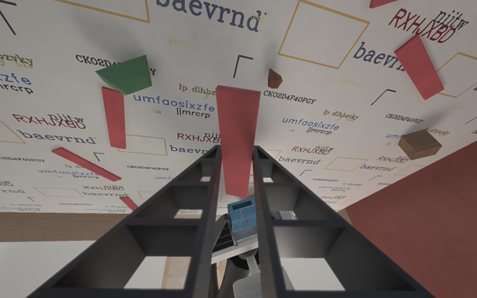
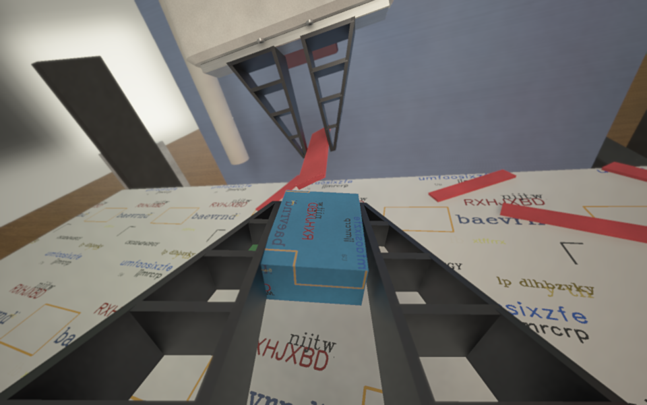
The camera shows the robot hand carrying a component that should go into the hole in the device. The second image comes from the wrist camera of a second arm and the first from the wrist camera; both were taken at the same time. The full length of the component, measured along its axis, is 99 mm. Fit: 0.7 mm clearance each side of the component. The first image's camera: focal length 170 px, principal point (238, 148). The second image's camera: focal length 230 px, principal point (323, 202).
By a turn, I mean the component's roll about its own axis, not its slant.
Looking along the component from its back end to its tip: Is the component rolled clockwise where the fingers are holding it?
Yes
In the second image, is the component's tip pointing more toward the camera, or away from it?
Toward
